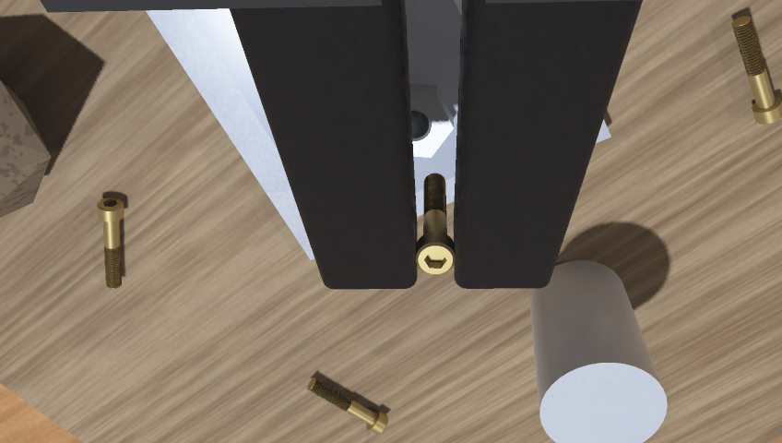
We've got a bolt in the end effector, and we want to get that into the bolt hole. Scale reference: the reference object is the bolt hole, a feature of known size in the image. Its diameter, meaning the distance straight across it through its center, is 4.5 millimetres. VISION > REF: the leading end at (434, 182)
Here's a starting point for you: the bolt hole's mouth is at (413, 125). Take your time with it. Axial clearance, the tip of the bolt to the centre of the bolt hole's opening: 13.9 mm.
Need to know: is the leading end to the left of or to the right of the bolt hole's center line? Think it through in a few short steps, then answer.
Leading end at (434, 182), bolt hole at (413, 125)
Gap along the axis ≈ 13.9 mm
Pushed straight in, it lands at (434, 135)
Its miss has a component of 20.6 px to the right
Scale that way ≈ 6.8 px/mm
Offset = 20.6 / 6.8 = 3.0 mm
Final answer: right
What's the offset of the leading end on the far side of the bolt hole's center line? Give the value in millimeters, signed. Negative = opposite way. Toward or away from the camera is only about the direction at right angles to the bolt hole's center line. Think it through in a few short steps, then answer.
Leading end at (434, 182), bolt hole at (413, 125)
Gap along the axis ≈ 13.9 mm
Pushed straight in, it lands at (434, 135)
Its miss has a component of 9.8 px further from the camera
Scale that way ≈ 6.14 px/mm
Offset = 9.8 / 6.14 = 1.6 mm
Final answer: 1.6
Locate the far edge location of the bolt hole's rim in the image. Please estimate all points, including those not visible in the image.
(413, 139)
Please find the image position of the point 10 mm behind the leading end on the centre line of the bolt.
(435, 221)
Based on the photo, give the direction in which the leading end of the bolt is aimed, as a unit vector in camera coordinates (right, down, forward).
[0.04, -0.53, 0.85]
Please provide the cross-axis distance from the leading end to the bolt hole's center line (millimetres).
3.4
